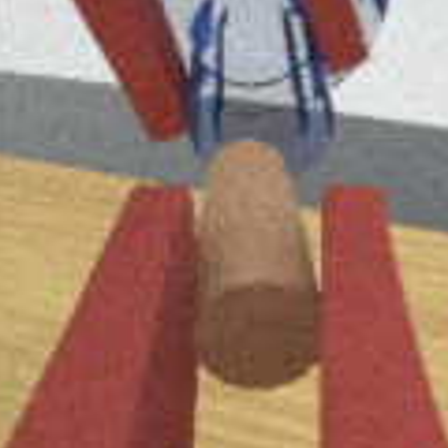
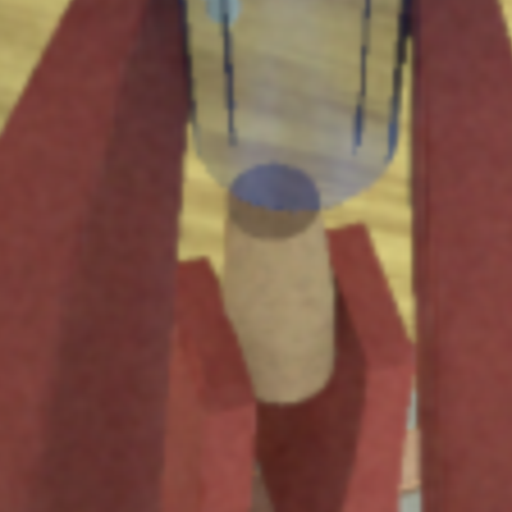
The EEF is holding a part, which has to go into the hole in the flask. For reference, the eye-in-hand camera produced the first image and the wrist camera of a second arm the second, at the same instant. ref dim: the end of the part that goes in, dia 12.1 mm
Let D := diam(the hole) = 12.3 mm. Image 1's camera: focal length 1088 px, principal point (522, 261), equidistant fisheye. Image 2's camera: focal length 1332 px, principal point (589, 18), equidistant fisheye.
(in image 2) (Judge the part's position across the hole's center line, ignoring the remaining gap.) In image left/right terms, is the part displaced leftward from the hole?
Yes
